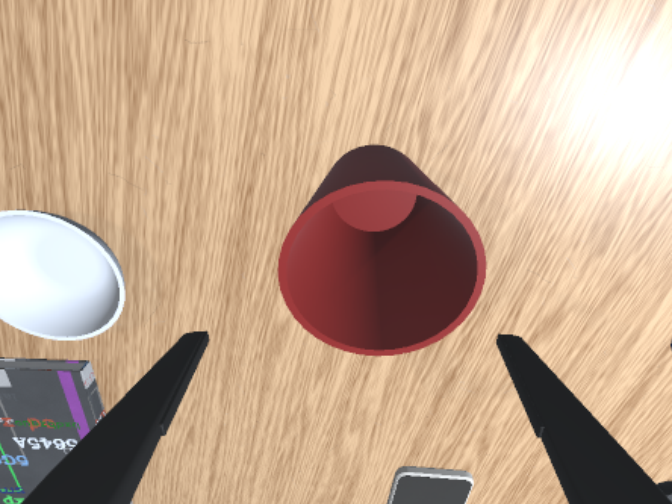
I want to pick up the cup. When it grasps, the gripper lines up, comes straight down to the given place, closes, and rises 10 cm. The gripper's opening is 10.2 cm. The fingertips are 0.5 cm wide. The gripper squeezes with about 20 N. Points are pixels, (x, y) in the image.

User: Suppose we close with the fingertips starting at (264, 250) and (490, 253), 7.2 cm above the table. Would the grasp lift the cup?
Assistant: Yes.
